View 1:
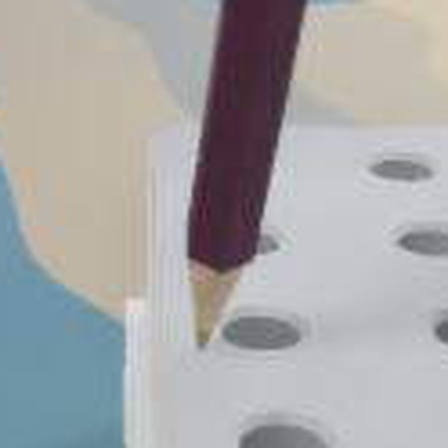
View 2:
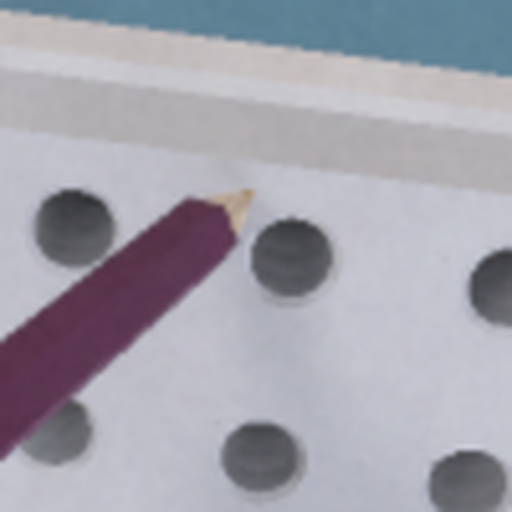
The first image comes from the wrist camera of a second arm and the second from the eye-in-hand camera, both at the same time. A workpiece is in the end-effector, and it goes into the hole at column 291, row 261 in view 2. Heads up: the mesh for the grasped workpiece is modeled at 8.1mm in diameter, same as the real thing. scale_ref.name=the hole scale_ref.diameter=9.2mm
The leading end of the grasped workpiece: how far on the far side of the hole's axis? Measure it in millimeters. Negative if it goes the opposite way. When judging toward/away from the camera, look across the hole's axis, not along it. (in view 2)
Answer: -8.0
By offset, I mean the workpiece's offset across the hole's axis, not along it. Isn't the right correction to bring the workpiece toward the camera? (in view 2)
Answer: No
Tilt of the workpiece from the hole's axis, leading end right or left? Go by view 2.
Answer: right
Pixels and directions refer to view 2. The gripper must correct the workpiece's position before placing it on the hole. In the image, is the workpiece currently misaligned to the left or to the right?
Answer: To the left
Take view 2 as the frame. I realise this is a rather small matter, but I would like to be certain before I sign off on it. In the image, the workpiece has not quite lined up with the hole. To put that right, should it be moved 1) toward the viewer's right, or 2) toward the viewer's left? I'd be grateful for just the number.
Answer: 1
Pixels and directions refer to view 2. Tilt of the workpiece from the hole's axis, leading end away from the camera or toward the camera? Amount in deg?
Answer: 1° toward
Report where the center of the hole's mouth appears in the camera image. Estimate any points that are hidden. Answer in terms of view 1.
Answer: (261, 327)
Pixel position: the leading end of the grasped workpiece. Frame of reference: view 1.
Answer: (201, 347)
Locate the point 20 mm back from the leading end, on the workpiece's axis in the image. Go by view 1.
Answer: (225, 210)
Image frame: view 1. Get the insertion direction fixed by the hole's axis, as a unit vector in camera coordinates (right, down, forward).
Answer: [-0.02, 0.84, 0.54]
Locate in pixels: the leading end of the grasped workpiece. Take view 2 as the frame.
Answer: (251, 192)
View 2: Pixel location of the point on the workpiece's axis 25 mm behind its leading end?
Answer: (166, 262)
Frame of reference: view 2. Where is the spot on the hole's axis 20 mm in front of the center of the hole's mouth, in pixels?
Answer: (293, 320)
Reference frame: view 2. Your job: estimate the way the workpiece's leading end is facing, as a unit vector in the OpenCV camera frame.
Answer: [0.39, -0.41, 0.83]
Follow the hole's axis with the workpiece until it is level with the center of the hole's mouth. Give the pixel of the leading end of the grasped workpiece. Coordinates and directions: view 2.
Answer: (251, 191)
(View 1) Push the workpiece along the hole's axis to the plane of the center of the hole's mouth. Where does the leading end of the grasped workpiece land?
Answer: (200, 350)
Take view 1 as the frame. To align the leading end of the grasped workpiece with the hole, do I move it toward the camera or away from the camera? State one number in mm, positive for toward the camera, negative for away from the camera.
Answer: -6.3
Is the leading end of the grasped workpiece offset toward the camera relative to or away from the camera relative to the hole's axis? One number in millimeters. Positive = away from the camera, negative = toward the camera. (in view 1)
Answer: -6.3
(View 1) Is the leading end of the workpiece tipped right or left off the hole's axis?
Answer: left
